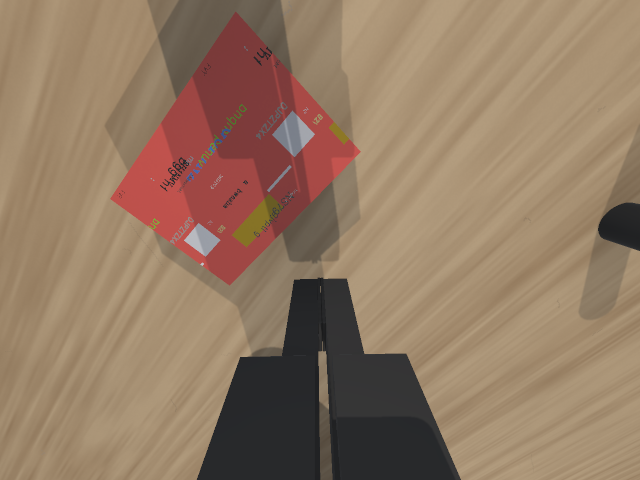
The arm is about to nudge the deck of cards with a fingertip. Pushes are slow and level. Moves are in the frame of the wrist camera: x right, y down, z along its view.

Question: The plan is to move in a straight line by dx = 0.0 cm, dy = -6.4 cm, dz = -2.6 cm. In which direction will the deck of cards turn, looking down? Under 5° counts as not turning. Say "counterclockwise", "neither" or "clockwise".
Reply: counterclockwise
